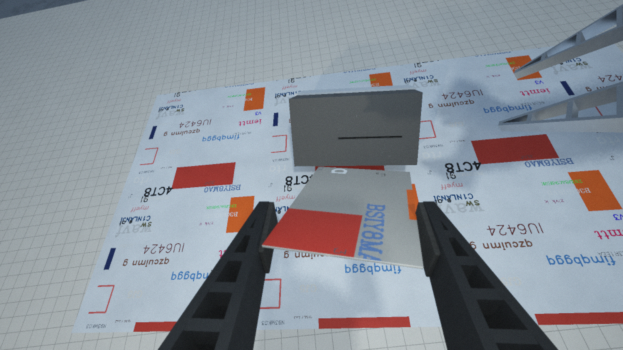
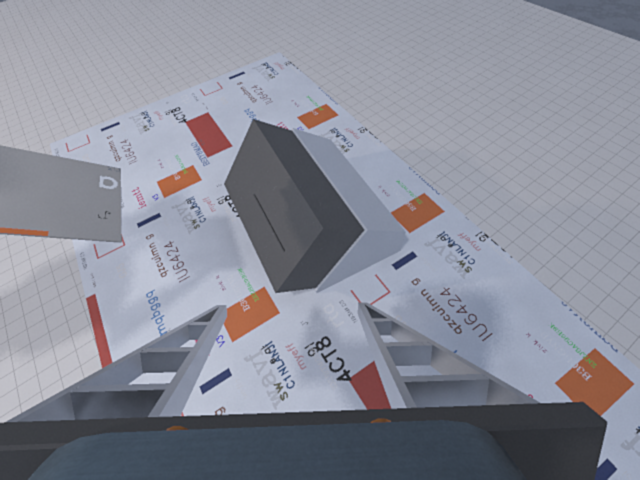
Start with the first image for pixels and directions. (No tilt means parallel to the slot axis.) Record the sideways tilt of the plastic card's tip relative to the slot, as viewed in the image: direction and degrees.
Right, 6.7°
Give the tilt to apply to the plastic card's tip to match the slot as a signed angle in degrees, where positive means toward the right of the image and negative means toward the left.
-6.7°
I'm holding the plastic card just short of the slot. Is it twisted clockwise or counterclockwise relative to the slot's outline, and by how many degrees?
Clockwise, 1.6 degrees.
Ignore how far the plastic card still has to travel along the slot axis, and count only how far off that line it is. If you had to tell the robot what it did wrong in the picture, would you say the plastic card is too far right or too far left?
I'd say it's too far left.
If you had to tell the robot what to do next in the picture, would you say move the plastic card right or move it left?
I'd say move it right.
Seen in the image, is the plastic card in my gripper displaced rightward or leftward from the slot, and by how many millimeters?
Leftward, 7.7 mm
